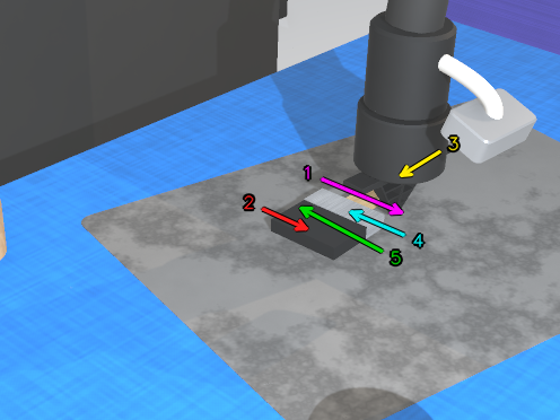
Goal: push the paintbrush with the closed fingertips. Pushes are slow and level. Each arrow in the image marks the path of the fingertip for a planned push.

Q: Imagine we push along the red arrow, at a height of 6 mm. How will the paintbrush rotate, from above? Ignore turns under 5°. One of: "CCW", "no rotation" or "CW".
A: CCW
